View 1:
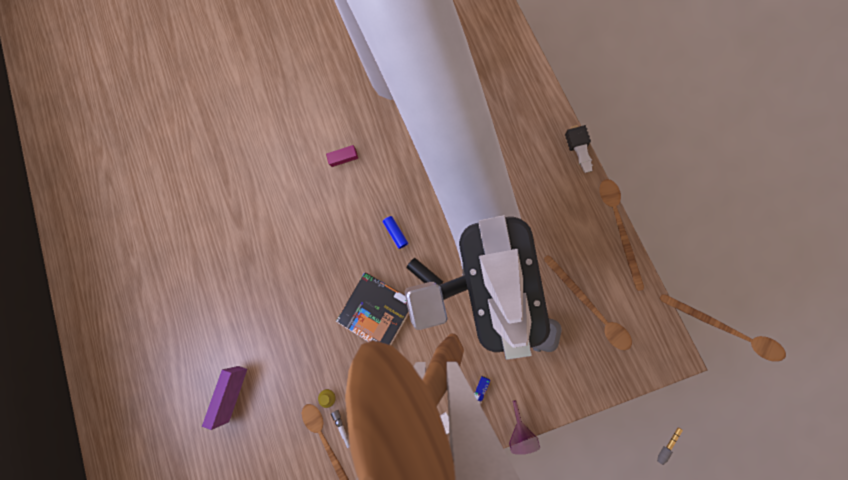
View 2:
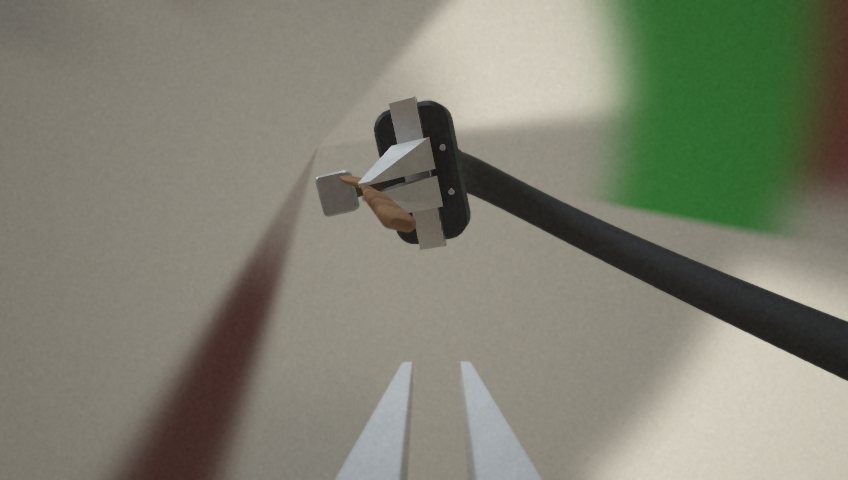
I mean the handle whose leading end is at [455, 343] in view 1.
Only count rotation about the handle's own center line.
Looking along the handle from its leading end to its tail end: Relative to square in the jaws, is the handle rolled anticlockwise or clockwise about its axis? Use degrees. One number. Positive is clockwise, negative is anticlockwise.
26
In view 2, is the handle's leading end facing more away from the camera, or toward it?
Toward
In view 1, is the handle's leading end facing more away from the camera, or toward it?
Away
